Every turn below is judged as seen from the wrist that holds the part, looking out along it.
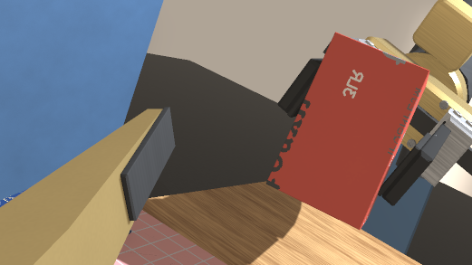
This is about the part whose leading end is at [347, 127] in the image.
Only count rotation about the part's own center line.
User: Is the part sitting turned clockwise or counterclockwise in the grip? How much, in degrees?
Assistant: 16° clockwise
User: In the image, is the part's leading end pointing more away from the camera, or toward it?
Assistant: Toward
